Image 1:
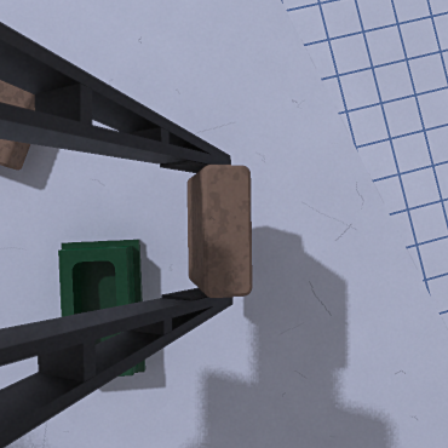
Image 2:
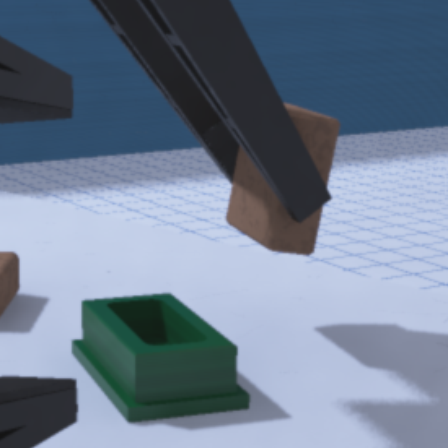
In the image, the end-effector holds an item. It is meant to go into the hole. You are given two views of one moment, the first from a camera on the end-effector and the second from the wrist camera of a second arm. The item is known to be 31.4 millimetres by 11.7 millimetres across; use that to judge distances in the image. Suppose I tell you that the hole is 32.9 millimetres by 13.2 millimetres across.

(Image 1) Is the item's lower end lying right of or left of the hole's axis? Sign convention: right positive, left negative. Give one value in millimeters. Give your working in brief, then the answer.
Leading end at (206, 229), hole at (95, 313)
Gap along the axis ≈ 9.8 mm
Pushed straight in, it lands at (207, 229)
Its miss has a component of 111.7 px right
Scale that way ≈ 3.2 px/mm
Offset = 111.7 / 3.2 = 34.9 mm
Answer: 34.9
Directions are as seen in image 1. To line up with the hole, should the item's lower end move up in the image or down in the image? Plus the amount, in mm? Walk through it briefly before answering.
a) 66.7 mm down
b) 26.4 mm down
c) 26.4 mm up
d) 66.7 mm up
Leading end at (206, 229), hole at (95, 313)
Gap along the axis ≈ 9.8 mm
Pushed straight in, it lands at (207, 229)
Its miss has a component of 83.3 px up in the image
Scale that way ≈ 3.15 px/mm
Offset = 83.3 / 3.15 = 26.4 mm
Answer: b
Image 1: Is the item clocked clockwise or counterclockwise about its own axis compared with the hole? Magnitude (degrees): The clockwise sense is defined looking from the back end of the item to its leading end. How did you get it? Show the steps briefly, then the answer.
Across its leading end, its midline runs from (206, 180) to (207, 278)
Matched to the hole, that would run from (204, 180) to (209, 278)
So it's rolled about 2° clockwise
Answer: 2° clockwise
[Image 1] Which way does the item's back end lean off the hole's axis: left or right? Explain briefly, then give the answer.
Leading end at (206, 229)
30 mm back along its center line: (227, 231)
If it were straight, that would be at (204, 230)
The difference has a component of 22.3 px right
At about 4.23 px/mm, that's 22.3 / 4.23 = 5.3 mm
Its back end leans asin(5.3 / 30) = 10° that way, so its leading end points left
Answer: right
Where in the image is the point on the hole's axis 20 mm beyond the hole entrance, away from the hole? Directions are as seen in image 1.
(77, 327)
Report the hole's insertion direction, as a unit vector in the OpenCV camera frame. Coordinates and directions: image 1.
[-0.09, 0.00, 1.00]
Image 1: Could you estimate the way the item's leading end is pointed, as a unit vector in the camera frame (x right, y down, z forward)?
[-0.26, 0.00, 0.96]
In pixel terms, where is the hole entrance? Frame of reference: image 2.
(154, 320)
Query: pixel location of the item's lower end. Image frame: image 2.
(267, 238)
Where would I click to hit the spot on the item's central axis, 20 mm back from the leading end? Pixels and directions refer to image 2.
(283, 156)
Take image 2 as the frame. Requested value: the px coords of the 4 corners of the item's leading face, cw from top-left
(226, 223), (263, 227), (311, 256), (271, 251)
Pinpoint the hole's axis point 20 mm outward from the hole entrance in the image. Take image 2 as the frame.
(155, 228)
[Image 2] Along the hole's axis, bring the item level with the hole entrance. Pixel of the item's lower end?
(266, 278)
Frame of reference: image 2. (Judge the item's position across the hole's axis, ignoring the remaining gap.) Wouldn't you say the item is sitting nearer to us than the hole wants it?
No
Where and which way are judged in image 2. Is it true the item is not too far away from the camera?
No
